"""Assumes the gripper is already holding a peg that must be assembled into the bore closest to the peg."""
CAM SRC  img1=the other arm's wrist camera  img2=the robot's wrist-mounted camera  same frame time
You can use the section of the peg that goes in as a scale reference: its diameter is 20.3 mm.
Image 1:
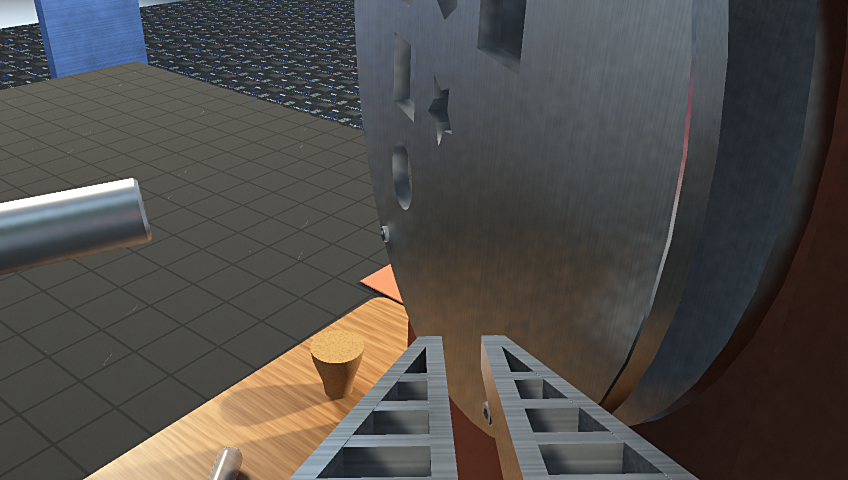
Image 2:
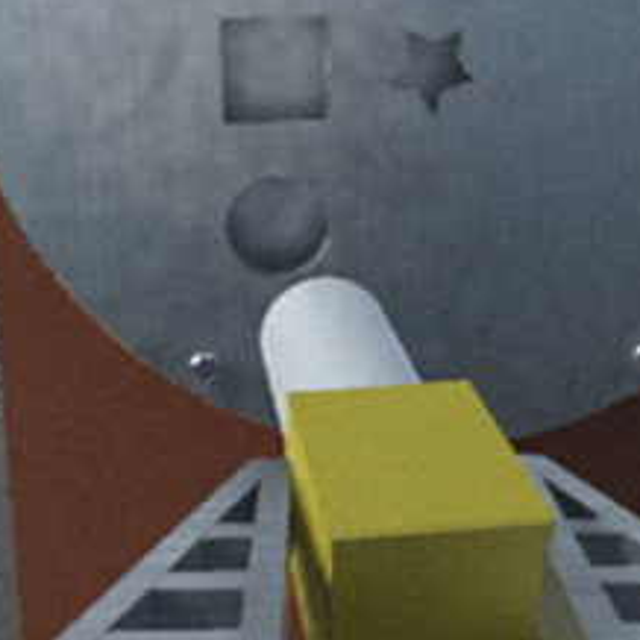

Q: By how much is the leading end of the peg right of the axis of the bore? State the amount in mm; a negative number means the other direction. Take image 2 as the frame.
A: 6.3
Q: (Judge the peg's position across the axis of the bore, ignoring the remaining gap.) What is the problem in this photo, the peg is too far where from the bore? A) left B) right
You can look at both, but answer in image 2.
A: B
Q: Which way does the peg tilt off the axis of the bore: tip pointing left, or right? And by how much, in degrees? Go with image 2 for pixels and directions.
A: 5.4 degrees left
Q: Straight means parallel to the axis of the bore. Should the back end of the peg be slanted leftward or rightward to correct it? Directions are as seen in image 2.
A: It should be slanted leftward.
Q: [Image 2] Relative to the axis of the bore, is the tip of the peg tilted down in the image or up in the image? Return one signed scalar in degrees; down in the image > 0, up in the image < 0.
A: -4.2
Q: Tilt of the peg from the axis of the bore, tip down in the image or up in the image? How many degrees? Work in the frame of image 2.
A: 4.2 degrees up
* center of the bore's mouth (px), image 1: [401, 175]
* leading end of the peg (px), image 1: [144, 209]
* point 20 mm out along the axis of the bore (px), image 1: [346, 181]
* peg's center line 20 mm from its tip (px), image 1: [75, 224]
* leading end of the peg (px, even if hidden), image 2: [323, 335]
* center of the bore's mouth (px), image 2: [277, 228]
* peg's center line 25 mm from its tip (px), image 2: [348, 398]
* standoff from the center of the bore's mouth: 84.8 mm
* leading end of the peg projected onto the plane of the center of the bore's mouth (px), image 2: [305, 226]
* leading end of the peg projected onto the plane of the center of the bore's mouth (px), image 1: [407, 182]
